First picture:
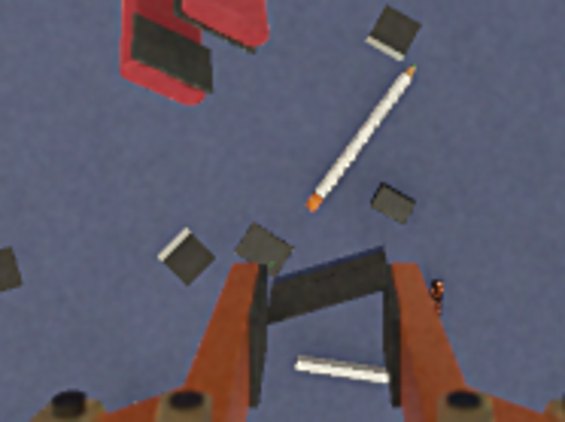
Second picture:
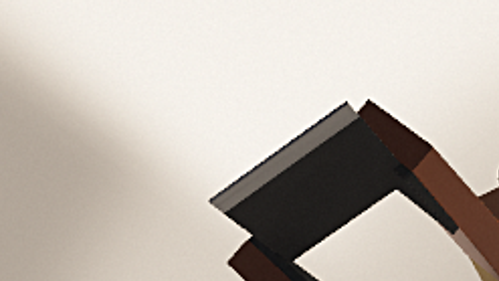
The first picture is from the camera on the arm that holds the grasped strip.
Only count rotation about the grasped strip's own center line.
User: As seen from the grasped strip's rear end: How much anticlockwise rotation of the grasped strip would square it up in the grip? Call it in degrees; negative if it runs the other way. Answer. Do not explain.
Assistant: -16.7
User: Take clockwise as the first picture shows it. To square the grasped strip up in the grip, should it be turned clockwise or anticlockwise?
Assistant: clockwise
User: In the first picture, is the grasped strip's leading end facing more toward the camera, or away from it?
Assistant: away
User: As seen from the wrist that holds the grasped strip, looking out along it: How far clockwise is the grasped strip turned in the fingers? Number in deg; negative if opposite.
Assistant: -16.7
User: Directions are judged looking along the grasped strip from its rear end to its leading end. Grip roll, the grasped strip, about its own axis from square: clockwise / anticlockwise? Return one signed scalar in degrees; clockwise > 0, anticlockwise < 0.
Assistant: -16.7
